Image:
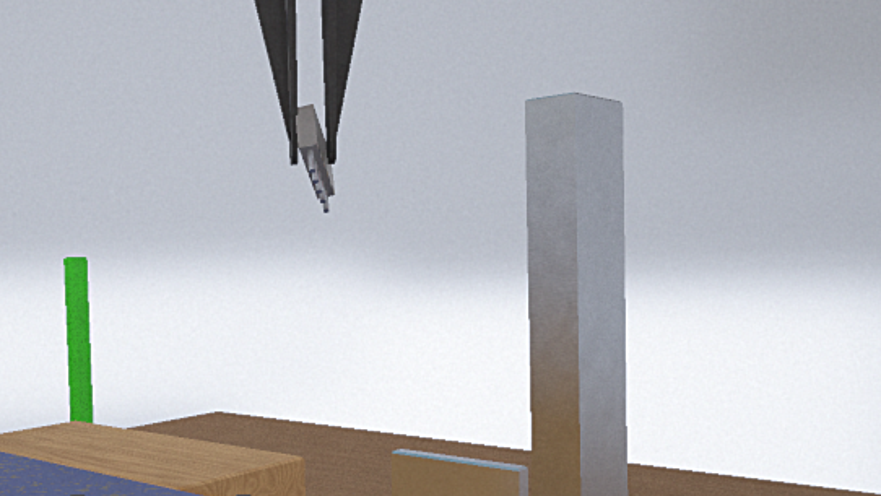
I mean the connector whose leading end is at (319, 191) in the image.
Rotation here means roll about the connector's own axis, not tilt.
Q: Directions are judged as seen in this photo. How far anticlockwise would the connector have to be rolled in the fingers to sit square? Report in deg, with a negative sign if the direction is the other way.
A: -18
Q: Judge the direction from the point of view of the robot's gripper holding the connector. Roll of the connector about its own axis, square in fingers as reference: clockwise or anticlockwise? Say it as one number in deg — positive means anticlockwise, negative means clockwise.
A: -18
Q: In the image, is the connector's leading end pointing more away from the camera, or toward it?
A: Toward
